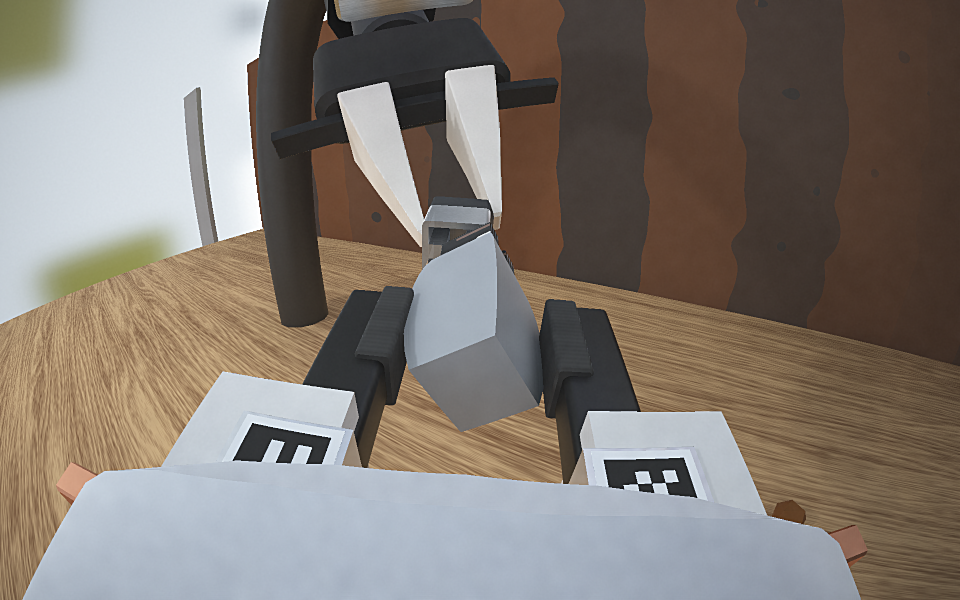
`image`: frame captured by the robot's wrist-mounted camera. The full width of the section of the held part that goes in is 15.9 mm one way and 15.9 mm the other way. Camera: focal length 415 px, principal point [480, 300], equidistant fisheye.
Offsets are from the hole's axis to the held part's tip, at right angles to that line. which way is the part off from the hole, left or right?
right

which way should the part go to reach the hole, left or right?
left

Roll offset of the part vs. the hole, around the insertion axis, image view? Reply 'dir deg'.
ccw 31

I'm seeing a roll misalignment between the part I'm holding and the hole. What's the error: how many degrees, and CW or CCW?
31° CCW

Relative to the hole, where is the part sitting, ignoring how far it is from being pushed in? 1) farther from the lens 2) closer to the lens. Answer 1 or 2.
2

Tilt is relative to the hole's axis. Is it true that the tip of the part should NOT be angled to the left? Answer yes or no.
yes

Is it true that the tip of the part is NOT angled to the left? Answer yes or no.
no

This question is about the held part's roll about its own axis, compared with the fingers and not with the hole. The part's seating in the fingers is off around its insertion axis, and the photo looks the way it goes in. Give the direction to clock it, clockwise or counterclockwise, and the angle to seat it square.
clockwise, 31°
